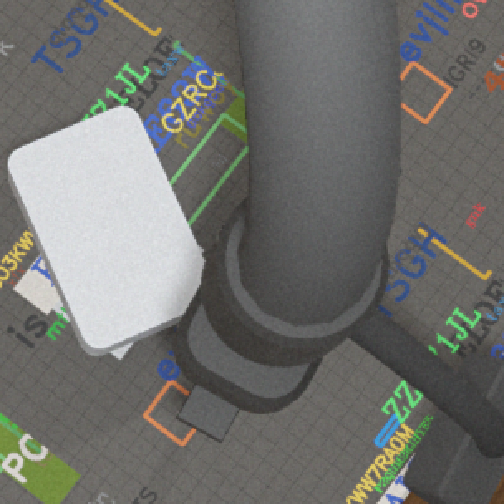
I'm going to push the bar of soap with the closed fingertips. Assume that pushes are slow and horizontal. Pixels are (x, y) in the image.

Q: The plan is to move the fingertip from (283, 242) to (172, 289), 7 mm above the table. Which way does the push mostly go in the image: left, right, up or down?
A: left

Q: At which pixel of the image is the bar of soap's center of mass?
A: (109, 231)

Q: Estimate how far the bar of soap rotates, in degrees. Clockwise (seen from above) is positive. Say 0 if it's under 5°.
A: 18
